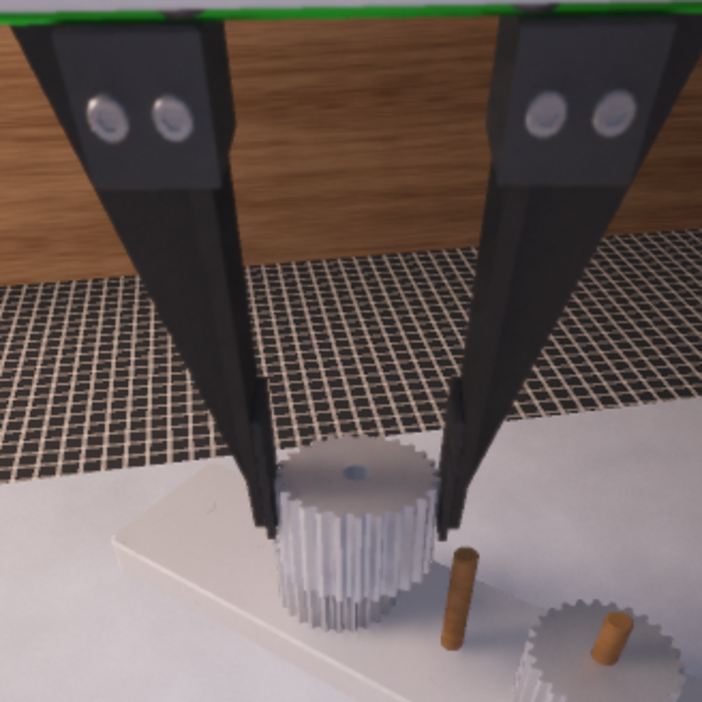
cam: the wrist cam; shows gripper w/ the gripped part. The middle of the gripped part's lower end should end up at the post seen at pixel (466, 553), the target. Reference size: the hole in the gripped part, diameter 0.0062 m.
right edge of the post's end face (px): x=477, y=554
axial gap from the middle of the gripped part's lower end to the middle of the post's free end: 2 mm
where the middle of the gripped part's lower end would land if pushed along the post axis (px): x=356, y=561
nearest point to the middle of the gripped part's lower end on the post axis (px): x=467, y=546

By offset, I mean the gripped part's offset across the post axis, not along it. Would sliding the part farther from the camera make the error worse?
No

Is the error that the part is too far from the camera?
No
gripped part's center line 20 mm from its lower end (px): x=357, y=477

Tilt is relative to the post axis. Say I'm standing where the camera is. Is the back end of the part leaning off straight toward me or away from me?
Away

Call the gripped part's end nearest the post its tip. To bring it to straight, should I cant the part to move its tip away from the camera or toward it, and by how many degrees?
Tip away from the camera, 7.3°
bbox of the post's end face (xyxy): [455, 546, 477, 561]
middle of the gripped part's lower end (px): x=356, y=554
